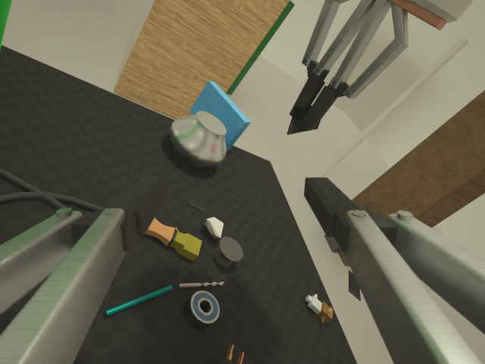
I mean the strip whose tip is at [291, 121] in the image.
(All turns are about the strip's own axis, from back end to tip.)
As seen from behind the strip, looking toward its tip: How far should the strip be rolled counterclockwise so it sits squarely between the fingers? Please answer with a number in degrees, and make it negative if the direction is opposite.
+15
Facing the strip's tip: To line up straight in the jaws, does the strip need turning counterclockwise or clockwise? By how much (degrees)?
15° clockwise
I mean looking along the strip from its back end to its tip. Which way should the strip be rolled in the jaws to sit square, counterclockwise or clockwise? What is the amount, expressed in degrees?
15° counterclockwise
